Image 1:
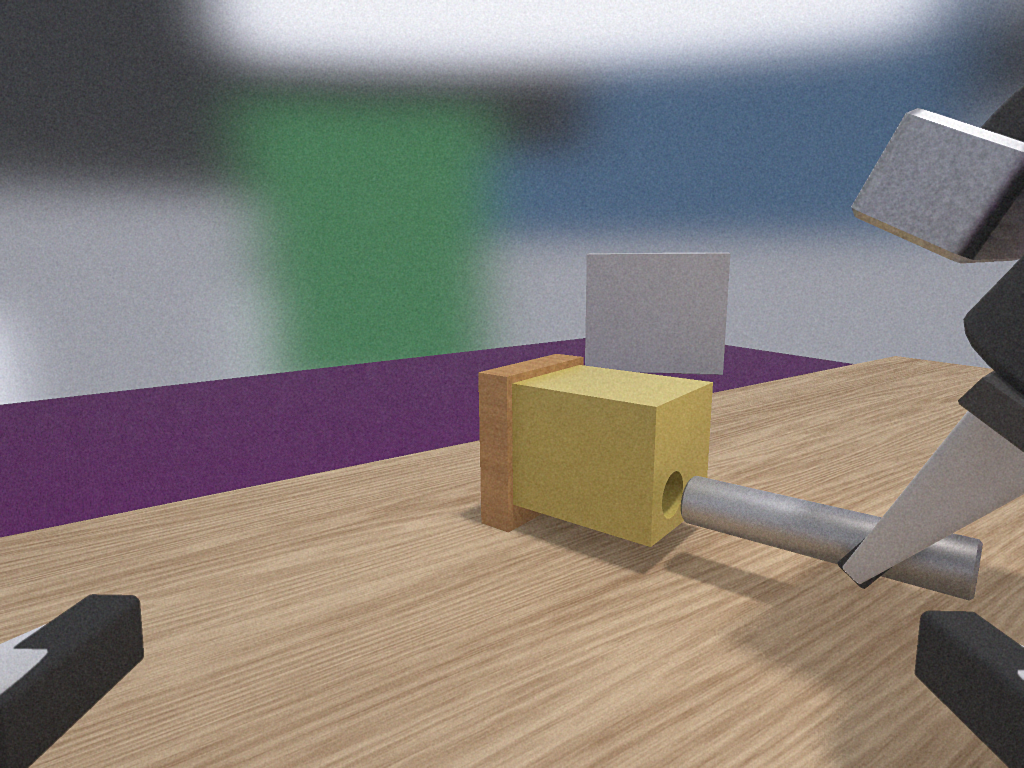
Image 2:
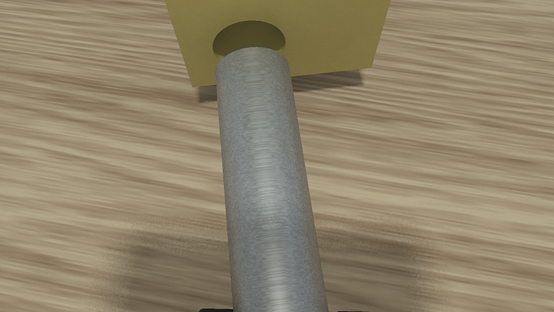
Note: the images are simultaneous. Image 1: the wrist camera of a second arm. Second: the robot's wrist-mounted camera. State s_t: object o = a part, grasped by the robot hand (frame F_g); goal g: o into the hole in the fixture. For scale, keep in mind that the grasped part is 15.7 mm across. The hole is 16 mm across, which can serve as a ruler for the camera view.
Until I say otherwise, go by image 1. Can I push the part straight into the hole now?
Yes. It's lined up and straight, so slide it straight in.
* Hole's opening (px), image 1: [672, 494]
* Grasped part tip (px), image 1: [689, 498]
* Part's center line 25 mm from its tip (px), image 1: [768, 518]
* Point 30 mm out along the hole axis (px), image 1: [765, 517]
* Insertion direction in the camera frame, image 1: [-0.78, -0.13, 0.61]
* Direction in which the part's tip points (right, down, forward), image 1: [-0.78, -0.13, 0.61]
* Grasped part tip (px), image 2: [252, 68]
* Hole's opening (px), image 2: [249, 46]
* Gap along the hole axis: 5.9 mm
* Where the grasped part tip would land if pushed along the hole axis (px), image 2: [249, 46]
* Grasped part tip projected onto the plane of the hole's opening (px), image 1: [672, 494]
